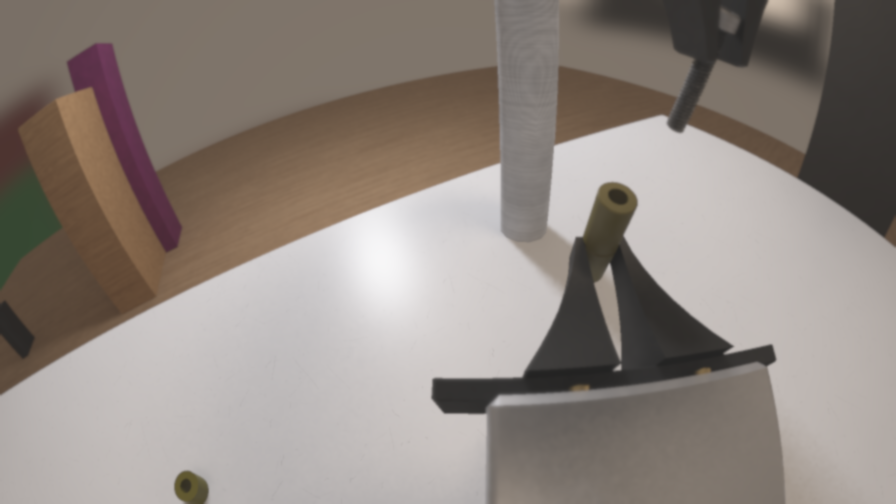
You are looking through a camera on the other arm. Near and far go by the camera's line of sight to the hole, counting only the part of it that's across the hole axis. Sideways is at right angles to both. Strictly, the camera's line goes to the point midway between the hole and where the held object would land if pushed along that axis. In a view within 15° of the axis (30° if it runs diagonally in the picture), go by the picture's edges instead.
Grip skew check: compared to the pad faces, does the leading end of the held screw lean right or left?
Left

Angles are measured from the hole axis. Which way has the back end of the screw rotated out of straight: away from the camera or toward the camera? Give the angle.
Away from the camera, 4°

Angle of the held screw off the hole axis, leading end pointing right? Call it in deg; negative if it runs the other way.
-5

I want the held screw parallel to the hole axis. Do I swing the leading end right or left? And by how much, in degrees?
5 deg right
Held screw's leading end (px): [674, 127]
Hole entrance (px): [618, 196]
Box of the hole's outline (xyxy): [607, 188, 628, 204]
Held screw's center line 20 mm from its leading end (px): [706, 55]
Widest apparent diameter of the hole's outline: 22 px
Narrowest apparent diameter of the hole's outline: 15 px
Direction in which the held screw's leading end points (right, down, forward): [0.00, 0.56, 0.83]
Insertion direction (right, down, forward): [0.11, 0.55, 0.83]
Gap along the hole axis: 25.3 mm
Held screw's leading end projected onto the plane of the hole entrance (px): [645, 197]
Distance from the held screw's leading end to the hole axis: 8.6 mm
